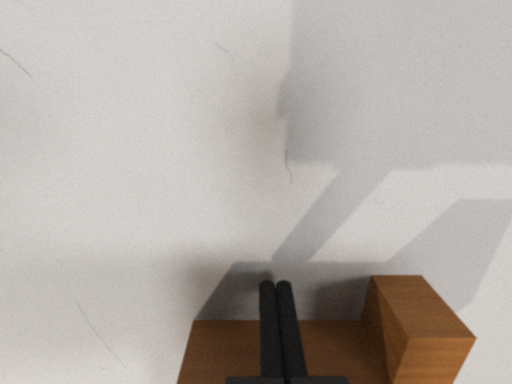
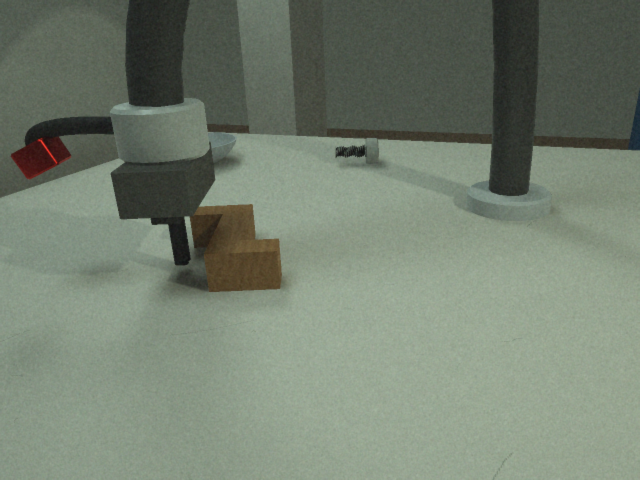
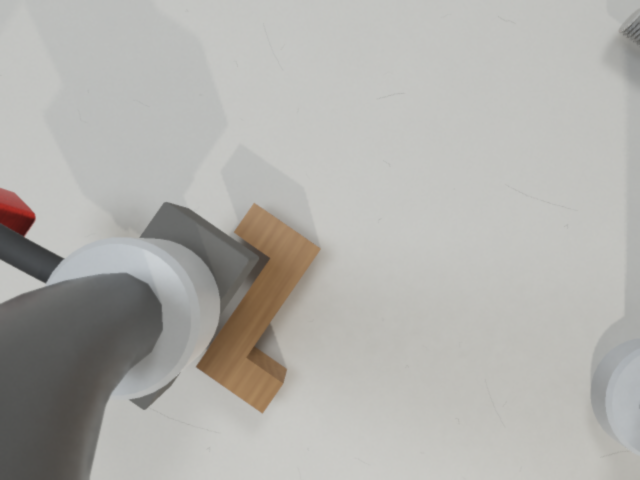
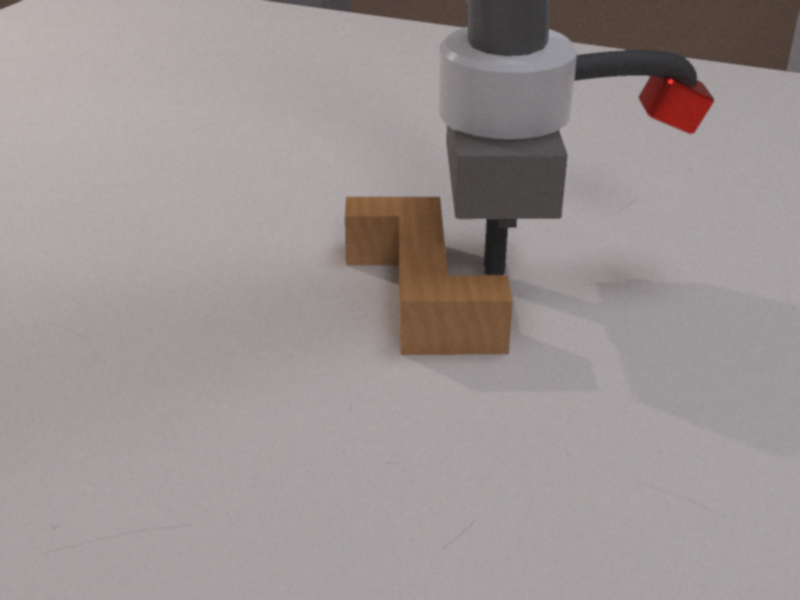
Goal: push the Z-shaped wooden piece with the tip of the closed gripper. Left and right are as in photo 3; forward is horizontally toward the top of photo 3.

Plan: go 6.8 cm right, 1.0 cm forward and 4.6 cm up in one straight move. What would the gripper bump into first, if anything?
The Z-shaped wooden piece
